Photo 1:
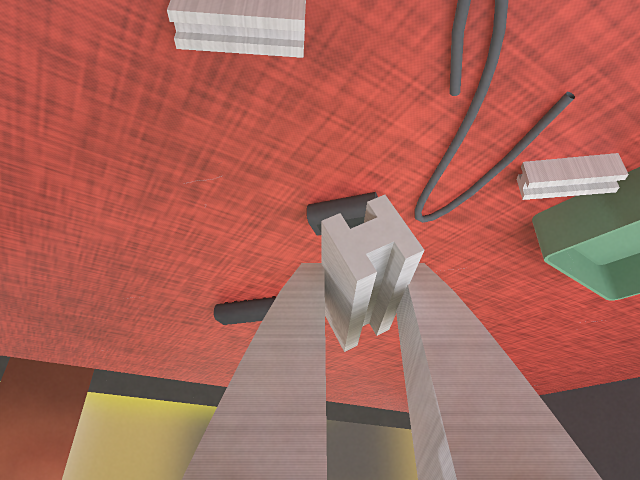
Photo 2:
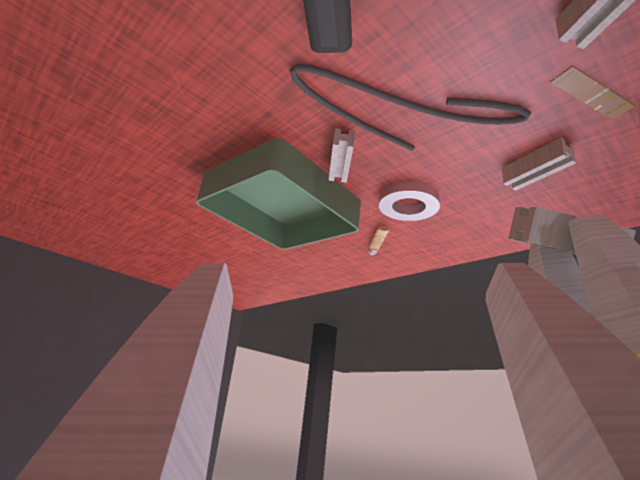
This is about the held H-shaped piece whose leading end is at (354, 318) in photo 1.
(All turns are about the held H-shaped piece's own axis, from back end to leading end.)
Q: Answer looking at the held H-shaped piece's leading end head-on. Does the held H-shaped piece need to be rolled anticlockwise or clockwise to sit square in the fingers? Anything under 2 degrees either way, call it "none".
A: anticlockwise

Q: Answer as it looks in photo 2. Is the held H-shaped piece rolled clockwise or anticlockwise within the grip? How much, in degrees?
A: clockwise, 26 degrees
